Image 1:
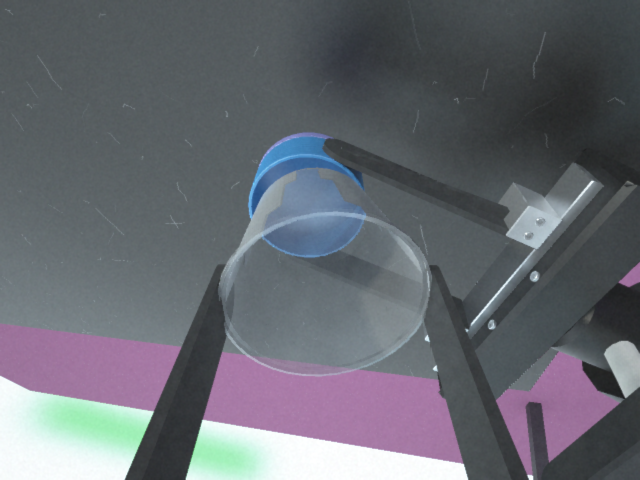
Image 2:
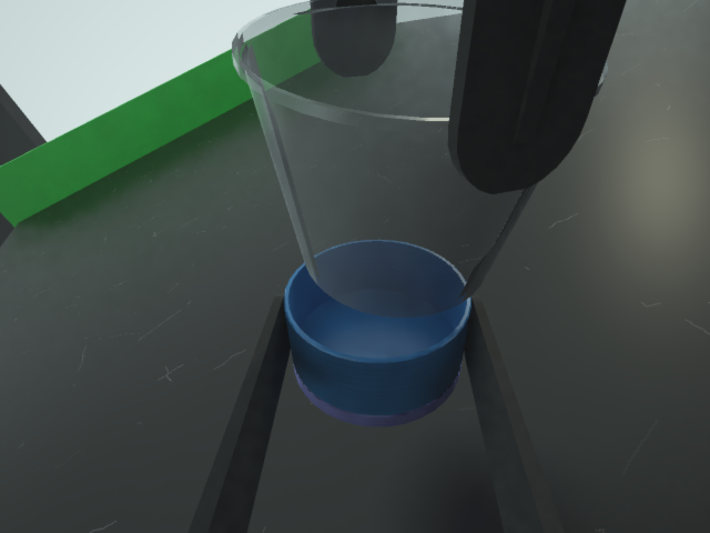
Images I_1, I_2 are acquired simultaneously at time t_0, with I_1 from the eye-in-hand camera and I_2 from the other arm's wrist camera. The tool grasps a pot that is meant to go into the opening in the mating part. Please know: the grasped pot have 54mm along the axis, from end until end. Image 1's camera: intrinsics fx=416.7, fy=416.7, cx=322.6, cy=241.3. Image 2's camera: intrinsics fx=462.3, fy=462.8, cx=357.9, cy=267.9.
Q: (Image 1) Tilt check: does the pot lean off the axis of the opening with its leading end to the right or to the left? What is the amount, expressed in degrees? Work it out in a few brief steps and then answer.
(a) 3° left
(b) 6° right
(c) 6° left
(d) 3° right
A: Leading end at (313, 221)
50 mm back along its center line: (325, 298)
If it were straight, that would be at (309, 299)
The difference has a component of 16.1 px to the right
At about 3.0 px/mm, that's 16.1 / 3.0 = 5.4 mm
Its back end leans asin(5.4 / 50) = 6° that way, so its leading end points to the left
So: c
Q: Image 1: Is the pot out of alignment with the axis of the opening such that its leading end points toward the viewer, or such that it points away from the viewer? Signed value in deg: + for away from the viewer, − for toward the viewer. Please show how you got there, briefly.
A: Leading end at (313, 221)
50 mm back along its center line: (325, 298)
If it were straight, that would be at (309, 299)
The difference has a component of 1.5 px toward the viewer
At about 2.26 px/mm, that's 1.5 / 2.26 = 0.7 mm
Its back end leans asin(0.7 / 50) = 1° that way, so its leading end points away from the viewer
So: 1
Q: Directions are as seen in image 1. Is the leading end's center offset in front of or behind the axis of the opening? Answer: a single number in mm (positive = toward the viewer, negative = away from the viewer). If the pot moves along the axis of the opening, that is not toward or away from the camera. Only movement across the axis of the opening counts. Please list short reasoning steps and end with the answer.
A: Image 1: leading end at (313, 221), opening at (307, 210)
Image 2: leading end at (395, 248), opening at (376, 290)
Let g be the gap along the axis, d the offset away from image 1's camera, and s the offset to the right in image 1
s ≈ 3.2 mm
In image 1 it looks 4.7 mm out along the axis: 0.5 g + 0.87 d - 0.01 s = 4.7
In image 2 it looks 11.7 mm out along the axis: 0.76 g - 0.19 d - 0.62 s = 11.7
Solving: g = 16.9 mm, d = -4.3 mm
So: 4.3
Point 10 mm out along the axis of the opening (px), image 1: (306, 221)
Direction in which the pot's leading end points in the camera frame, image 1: [-0.10, -0.55, 0.83]
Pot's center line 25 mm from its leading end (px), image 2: (403, 168)
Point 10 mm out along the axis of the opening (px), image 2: (377, 264)
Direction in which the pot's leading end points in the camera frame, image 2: [-0.02, 0.73, 0.68]
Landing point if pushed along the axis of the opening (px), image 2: (393, 294)
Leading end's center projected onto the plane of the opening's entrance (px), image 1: (315, 202)
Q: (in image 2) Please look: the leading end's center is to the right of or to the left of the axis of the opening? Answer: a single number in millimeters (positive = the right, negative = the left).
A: 5.0
